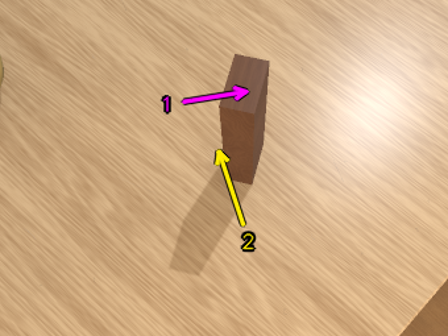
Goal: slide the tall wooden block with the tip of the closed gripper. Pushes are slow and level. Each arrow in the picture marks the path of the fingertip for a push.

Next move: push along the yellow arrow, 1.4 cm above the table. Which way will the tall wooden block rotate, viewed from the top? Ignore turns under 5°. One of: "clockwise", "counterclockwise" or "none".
clockwise
